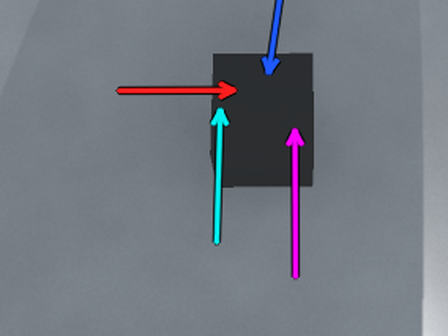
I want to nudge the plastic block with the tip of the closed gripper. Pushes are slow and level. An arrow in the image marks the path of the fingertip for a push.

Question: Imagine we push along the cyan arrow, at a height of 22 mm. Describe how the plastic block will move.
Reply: It slides, and turns clockwise by about 30° (seen from above).
